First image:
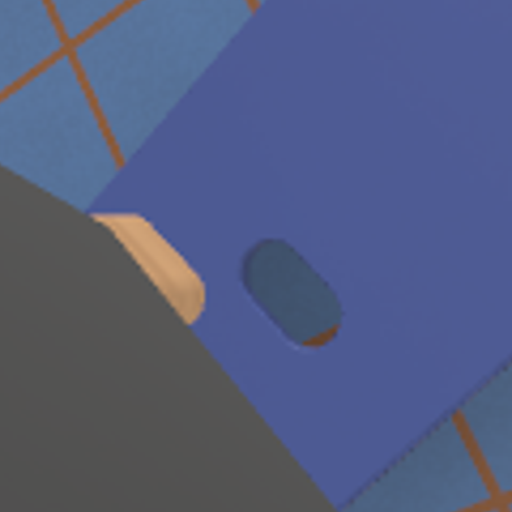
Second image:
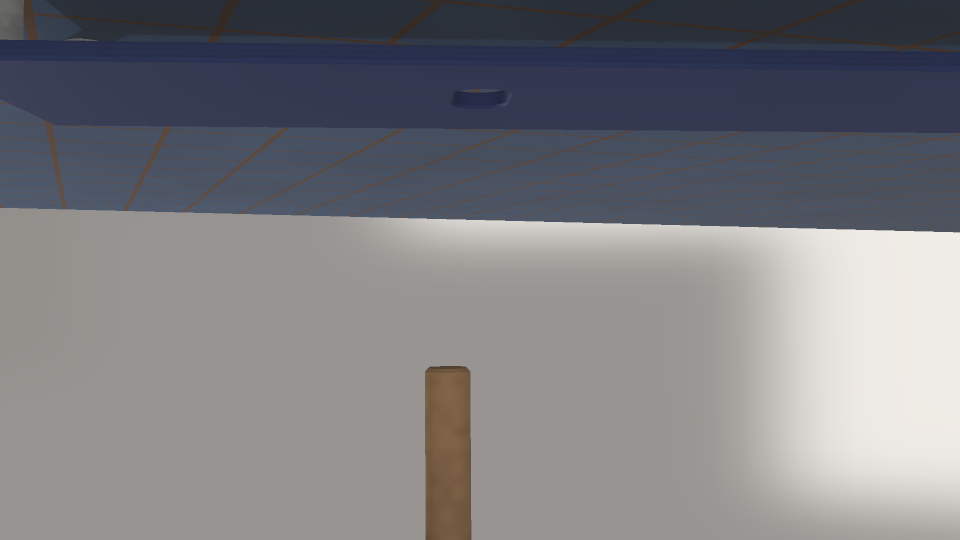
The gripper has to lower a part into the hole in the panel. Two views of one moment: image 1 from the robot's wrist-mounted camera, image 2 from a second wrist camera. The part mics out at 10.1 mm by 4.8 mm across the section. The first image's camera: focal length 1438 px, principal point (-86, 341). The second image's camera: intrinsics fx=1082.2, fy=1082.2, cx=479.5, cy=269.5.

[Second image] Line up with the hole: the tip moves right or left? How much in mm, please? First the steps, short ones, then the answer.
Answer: Tip at (447, 367), hole at (480, 99)
Gap along the axis ≈ 29.5 mm
Pushed straight in, it lands at (447, 99)
Its miss has a component of 32.8 px left
Scale that way ≈ 9.09 px/mm
Offset = 32.8 / 9.09 = 3.6 mm
=> 3.6 mm right
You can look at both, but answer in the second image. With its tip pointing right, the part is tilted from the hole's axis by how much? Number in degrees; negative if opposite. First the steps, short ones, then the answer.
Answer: Tip at (447, 367)
10 mm back along its center line: (448, 459)
If it were straight, that would be at (447, 459)
The difference has a component of 0.5 px right
At about 9.18 px/mm, that's 0.5 / 9.18 = 0.1 mm
Its tail end leans asin(0.1 / 10) = 1° that way, so its tip points left
=> -1
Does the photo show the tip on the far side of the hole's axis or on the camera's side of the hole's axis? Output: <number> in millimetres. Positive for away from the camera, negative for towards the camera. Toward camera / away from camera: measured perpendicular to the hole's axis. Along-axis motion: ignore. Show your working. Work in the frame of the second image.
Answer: The second image: tip at (447, 367), hole at (480, 99)
The first image: tip at (154, 271), hole at (288, 294)
Let g be the gap along the axis, d the offset away from the second image's camera, and s the offset to the right in the second image
s ≈ -3.6 mm
In the second image it looks 29.0 mm out along the axis: 0.98 g + 0.18 d = 29.0
In the first image it looks -2.4 mm across the axis (down is positive): -0.74 d + 0.68 s = -2.4
Solving: g = 29.6 mm, d = -0.1 mm
=> -0.1
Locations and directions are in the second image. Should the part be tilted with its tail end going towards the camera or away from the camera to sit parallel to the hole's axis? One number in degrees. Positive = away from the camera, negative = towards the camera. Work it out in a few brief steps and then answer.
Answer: If it were straight, the part would be seen about 94° from end-on
It's seen about 92° from end-on
Its tail end leans 94 - 92 = 2° towards the camera, so its tip points away from the camera
=> +2
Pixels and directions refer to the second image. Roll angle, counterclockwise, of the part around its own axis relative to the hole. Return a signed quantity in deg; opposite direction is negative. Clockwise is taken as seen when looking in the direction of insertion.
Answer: +2
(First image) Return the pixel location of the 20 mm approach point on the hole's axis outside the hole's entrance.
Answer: (184, 300)
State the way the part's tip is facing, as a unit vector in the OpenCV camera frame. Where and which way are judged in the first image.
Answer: [0.61, -0.08, 0.79]
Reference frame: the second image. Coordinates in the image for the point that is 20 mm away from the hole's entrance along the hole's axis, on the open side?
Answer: (480, 280)
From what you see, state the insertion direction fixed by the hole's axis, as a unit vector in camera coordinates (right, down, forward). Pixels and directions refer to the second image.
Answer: [0.00, -1.00, 0.02]
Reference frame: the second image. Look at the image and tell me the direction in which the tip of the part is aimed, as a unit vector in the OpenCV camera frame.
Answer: [-0.01, -1.00, 0.06]
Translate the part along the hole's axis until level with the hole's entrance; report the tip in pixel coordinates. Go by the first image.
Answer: (315, 266)
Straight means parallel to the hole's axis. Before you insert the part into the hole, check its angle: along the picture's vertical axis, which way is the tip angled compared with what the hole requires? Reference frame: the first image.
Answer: Up
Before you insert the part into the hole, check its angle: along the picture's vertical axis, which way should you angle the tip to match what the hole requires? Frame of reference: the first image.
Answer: Down
